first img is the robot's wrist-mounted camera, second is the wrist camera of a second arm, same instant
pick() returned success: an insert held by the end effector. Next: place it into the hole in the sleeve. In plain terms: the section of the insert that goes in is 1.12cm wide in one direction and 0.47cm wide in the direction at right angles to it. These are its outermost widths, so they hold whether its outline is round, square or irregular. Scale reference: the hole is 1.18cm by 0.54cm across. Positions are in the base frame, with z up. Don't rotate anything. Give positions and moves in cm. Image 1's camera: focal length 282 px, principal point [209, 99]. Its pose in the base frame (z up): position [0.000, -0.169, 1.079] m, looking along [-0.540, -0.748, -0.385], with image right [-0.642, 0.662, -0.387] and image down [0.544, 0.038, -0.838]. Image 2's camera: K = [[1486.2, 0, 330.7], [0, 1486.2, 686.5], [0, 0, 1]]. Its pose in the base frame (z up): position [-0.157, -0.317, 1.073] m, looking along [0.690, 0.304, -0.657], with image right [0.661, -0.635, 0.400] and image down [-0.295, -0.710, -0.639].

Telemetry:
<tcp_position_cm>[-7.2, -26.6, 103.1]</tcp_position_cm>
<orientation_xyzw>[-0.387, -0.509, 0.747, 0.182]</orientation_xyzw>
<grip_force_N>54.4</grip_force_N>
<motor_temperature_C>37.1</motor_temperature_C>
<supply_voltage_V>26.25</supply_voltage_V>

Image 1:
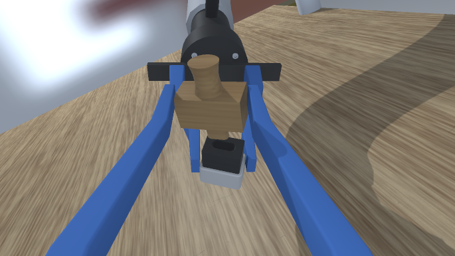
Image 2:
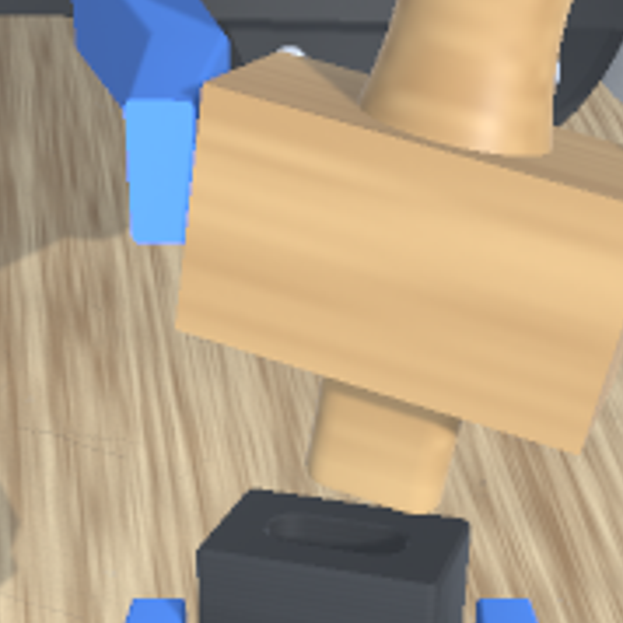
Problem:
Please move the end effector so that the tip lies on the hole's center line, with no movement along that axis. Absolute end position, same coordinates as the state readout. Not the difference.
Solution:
[-7.2, -26.3, 103.0]

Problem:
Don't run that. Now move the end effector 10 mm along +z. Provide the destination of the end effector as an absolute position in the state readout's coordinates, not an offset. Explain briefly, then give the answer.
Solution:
Now at [-7.2, -26.6, 103.1]
Move by [0.0, 0.0, 1.0]
x: -7.2 + 0.0 = -7.2
y: -26.6 + 0.0 = -26.6
z: 103.1 + 1.0 = 104.1
Final answer: [-7.2, -26.6, 104.1]
